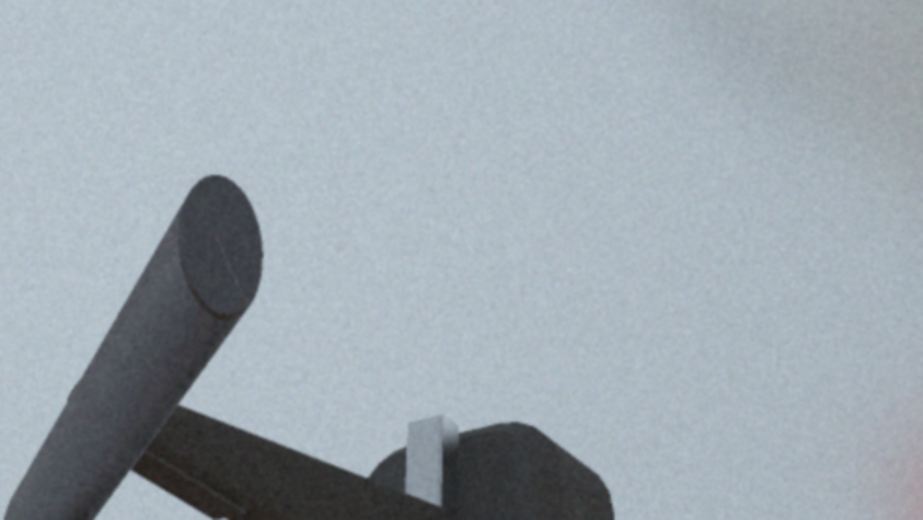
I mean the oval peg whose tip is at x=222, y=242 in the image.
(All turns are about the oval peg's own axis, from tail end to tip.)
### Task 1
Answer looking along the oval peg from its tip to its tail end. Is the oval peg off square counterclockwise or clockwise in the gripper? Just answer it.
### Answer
counterclockwise

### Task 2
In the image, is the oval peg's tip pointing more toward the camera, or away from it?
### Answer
toward

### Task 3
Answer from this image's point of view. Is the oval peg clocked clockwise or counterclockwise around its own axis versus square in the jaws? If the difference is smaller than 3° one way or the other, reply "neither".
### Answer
counterclockwise
